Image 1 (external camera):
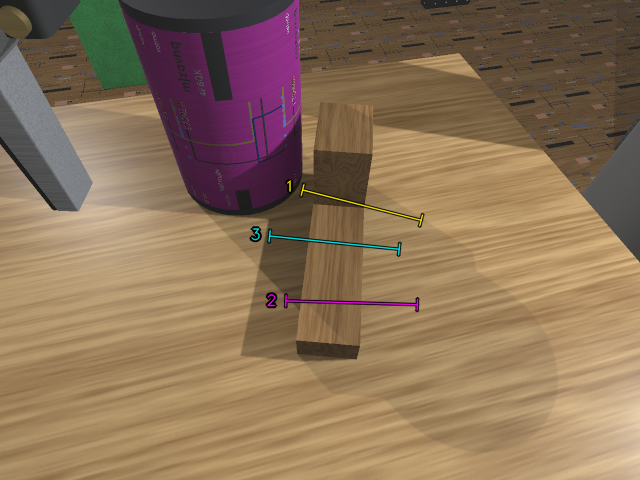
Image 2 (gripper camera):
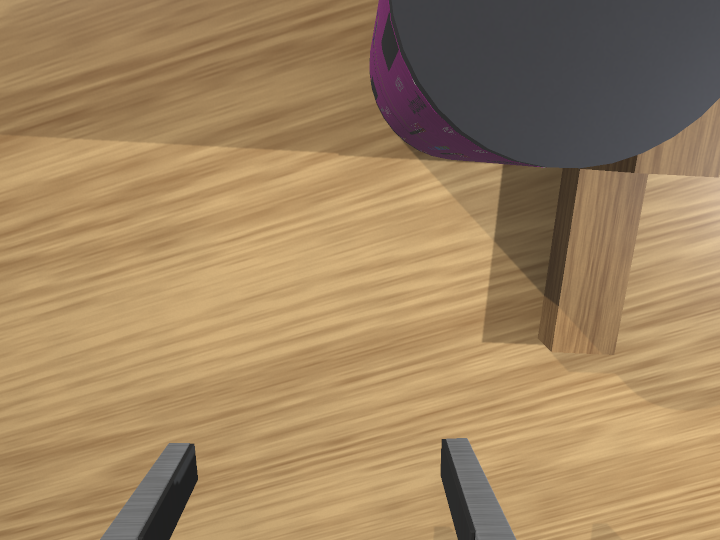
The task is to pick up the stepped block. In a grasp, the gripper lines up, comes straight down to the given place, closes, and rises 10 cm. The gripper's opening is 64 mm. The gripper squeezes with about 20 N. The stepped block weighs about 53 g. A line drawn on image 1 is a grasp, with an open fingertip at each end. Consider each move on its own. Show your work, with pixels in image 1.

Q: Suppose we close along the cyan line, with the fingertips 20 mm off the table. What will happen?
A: Open fingertips: (269, 236) and (399, 249)
Way in: clear.
Between the pads: nothing. They close 4 mm short of it.
Answer: The fingers miss it, and close on air.

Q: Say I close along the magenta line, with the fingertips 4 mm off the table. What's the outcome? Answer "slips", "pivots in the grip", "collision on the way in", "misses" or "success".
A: Open fingertips: (285, 300) and (417, 304)
Way in: clear.
The fingers overlap it by 12 mm from their tips.
Width at the pads: 27 mm
Once gripped, the pads press on it head-on.
Weight: about 53 g
Center of mass: (338, 206), 48 mm horizontally from the middle of where it's gripped
The pads can hold that.
Answer: success
